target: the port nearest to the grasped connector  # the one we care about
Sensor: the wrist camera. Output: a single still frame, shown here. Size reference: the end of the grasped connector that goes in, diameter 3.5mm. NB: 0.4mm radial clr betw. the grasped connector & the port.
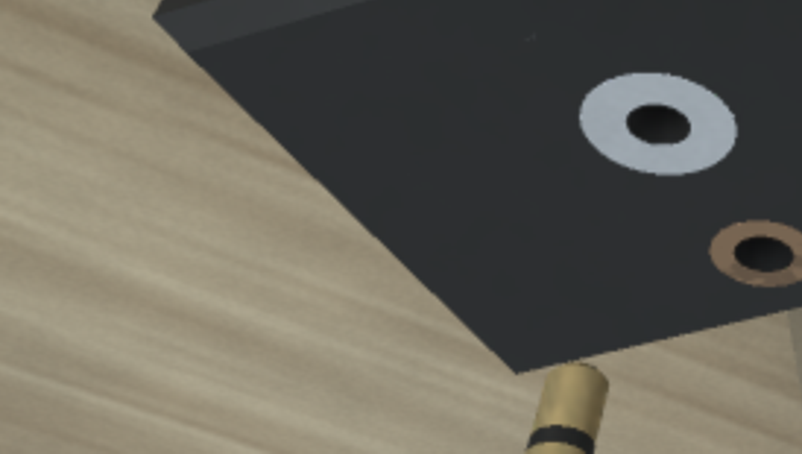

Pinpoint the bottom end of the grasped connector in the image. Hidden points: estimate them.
(579, 374)

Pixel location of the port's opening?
(658, 124)

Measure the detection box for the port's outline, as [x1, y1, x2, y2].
[626, 103, 691, 145]

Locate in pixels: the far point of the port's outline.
(653, 144)

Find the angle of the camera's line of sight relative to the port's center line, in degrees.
51

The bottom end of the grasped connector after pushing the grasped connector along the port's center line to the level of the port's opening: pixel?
(650, 102)

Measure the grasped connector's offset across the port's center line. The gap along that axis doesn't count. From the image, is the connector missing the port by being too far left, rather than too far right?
Yes

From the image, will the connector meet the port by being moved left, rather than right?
No

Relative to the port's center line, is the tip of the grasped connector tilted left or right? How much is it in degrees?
0°

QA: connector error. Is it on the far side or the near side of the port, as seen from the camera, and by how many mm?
Near side, 2.1 mm
